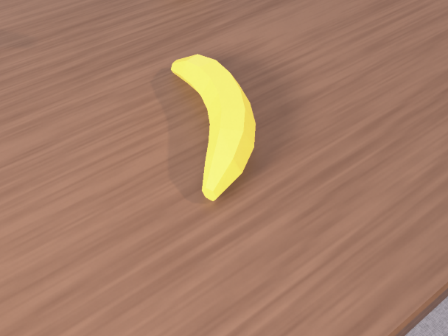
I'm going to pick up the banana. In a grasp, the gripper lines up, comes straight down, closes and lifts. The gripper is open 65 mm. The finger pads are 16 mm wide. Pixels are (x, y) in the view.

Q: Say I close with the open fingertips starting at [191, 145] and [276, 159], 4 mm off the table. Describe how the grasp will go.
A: It's held firmly, and lifts cleanly.
